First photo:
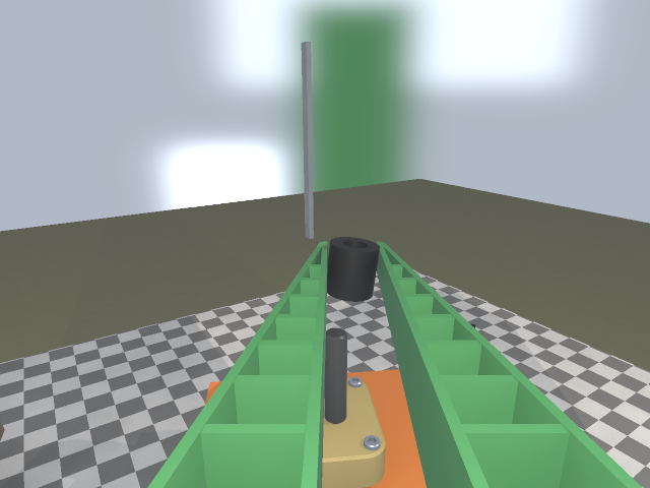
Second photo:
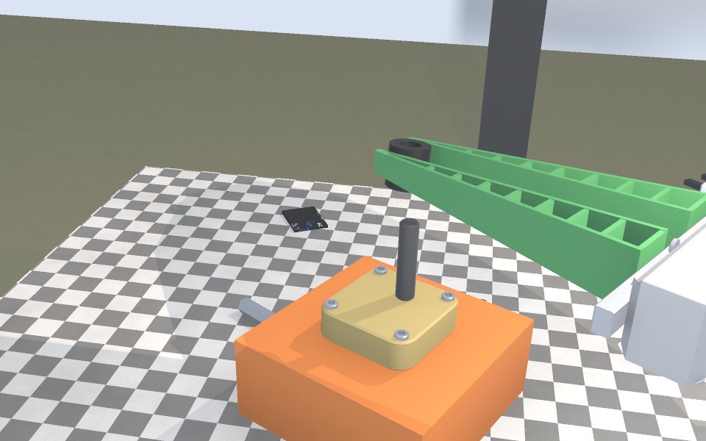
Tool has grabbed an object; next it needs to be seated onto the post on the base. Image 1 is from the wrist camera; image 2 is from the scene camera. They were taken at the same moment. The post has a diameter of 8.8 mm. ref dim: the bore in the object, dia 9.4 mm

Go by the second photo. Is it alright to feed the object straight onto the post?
Not yet. Swing the object's tail end 3° to the left and 6° nearer to the camera, pivoting on its leading end. Shift the object 2.8 mm to the right and 8.3 mm nearer to the camera. Then slide it straight on.
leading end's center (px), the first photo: (348, 291)
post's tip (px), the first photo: (335, 332)
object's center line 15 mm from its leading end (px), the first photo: (353, 253)
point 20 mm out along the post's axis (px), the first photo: (335, 281)
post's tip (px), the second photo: (409, 221)
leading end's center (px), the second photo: (405, 186)
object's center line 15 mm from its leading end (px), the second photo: (409, 152)
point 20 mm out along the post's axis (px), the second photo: (412, 179)
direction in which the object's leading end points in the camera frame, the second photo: [-0.09, 0.93, 0.34]
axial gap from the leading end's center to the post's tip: 13.0 mm
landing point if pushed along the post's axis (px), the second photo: (403, 212)
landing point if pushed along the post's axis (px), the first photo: (348, 322)
